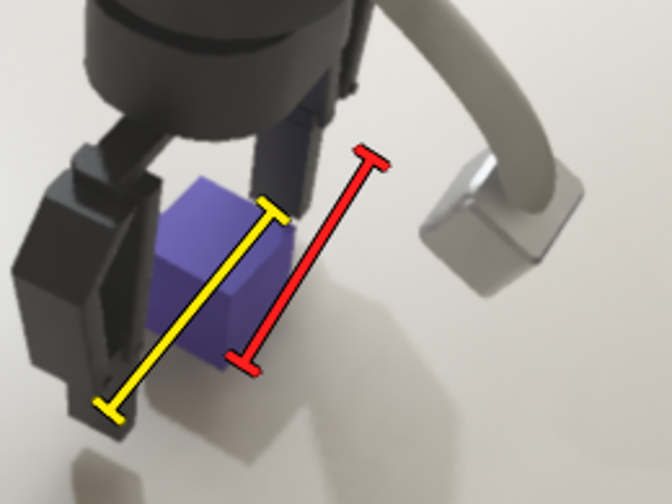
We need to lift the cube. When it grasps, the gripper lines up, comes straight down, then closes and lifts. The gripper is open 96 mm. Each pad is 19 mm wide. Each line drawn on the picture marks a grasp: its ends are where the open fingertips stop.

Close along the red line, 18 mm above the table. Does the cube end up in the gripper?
No.
